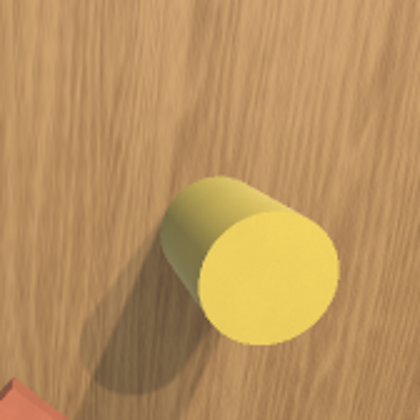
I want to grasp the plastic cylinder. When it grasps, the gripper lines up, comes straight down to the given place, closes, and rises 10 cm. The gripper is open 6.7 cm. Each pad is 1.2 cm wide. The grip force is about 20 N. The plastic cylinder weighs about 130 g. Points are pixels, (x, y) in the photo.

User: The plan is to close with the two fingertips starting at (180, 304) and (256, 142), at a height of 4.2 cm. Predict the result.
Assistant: It's held firmly, and lifts cleanly.
